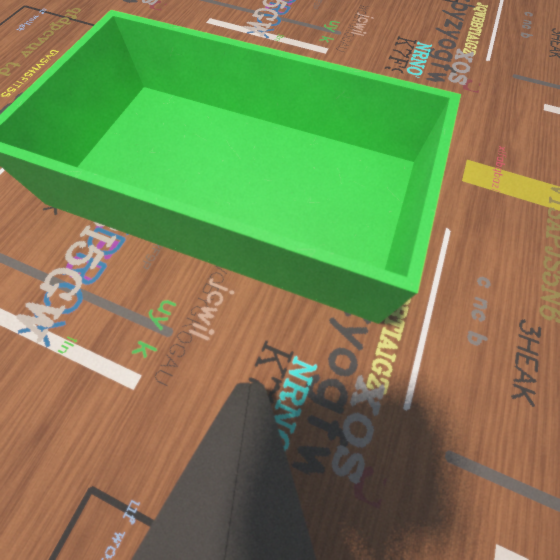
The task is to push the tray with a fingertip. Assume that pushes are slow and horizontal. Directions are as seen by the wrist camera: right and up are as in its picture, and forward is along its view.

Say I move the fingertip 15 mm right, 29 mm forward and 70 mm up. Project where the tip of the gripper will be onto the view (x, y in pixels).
(291, 203)

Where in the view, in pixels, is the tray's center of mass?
(235, 164)

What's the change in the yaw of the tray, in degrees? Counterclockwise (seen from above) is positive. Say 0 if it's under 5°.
15

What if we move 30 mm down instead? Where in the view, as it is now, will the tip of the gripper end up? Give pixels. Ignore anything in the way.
(250, 475)

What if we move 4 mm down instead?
(250, 398)

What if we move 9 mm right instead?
(276, 386)
